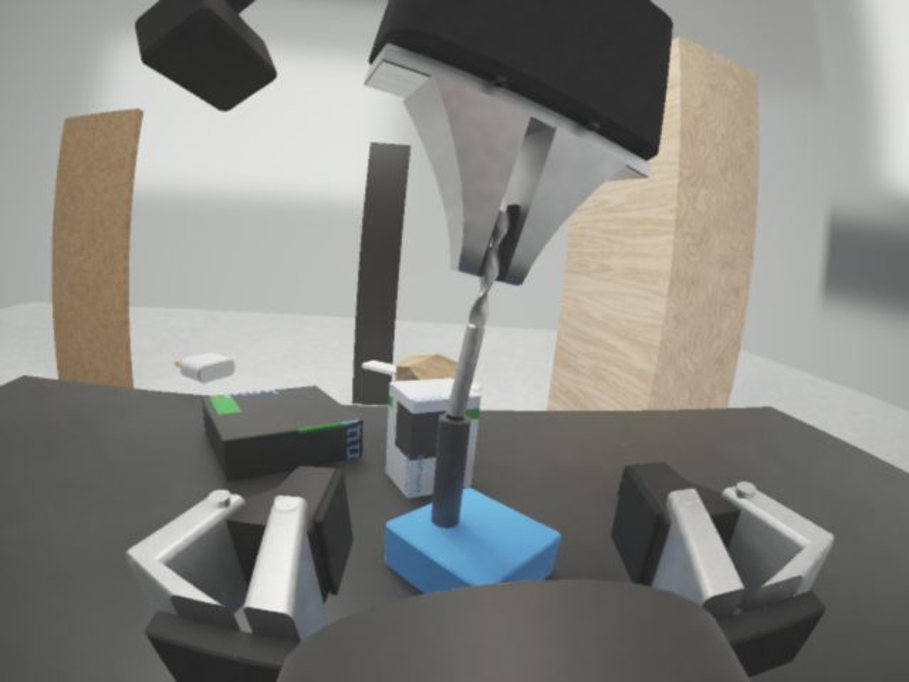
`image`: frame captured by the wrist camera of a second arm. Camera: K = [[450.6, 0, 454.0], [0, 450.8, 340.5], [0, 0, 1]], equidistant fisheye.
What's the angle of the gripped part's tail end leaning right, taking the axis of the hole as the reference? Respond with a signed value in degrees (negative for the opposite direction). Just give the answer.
+7.5

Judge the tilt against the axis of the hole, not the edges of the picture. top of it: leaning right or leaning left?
right

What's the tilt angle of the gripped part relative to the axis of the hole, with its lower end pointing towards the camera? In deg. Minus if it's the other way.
+3.5

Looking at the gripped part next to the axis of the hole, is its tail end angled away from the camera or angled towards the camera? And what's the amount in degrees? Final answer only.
away, 3.5 degrees

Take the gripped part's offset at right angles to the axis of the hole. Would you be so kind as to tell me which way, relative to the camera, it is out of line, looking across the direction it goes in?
Toward the camera
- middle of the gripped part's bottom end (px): x=455, y=415
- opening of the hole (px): x=455, y=417
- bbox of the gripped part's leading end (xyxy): [447, 412, 462, 417]
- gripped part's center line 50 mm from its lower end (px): x=491, y=259
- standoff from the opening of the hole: 1.5 mm
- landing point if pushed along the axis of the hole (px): x=454, y=419
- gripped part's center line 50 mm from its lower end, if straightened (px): x=470, y=256
